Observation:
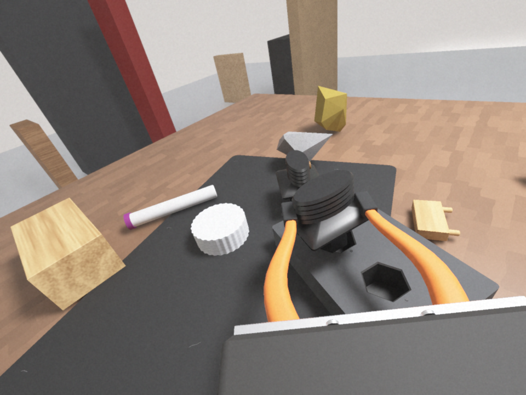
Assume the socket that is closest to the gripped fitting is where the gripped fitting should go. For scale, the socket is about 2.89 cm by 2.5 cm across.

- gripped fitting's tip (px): (330, 239)
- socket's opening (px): (336, 238)
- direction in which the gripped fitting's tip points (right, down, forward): [0.26, 0.75, 0.61]
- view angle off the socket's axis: 44°
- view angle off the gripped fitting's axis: 40°
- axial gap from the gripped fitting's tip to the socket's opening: 3.9 mm
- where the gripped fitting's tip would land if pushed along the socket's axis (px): (330, 243)
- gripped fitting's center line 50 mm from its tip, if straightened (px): (329, 187)
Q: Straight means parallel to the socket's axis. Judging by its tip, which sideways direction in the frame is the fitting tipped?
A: Right
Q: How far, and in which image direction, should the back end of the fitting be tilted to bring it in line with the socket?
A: 4° to the right
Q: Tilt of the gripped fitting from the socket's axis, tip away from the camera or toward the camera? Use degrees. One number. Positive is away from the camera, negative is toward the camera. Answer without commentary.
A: +4
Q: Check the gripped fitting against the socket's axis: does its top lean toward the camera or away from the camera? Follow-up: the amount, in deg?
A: toward, 4°
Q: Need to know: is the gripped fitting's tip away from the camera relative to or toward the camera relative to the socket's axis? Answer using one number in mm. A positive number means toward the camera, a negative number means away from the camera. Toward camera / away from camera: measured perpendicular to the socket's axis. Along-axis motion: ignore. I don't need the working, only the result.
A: +5.6
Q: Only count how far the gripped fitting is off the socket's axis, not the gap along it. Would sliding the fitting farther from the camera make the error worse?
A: No
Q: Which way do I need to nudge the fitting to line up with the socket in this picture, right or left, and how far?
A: Right, 4.9 mm
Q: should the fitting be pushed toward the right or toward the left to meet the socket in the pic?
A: toward the right
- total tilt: 6°
